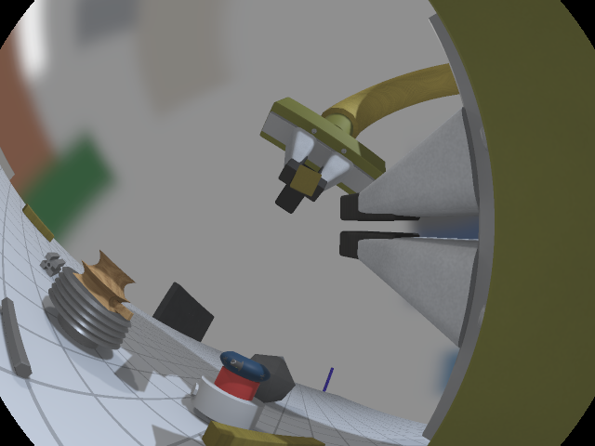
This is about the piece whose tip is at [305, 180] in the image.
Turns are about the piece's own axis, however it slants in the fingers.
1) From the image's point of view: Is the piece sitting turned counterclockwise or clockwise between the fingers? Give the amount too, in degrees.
counterclockwise, 7.7°

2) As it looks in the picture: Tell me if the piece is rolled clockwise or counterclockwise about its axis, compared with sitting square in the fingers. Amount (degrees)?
counterclockwise, 7.7°

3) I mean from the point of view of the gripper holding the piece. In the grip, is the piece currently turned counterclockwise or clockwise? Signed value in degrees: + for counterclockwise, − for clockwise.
-7.7

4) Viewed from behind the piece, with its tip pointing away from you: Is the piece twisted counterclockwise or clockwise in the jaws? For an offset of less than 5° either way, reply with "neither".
clockwise
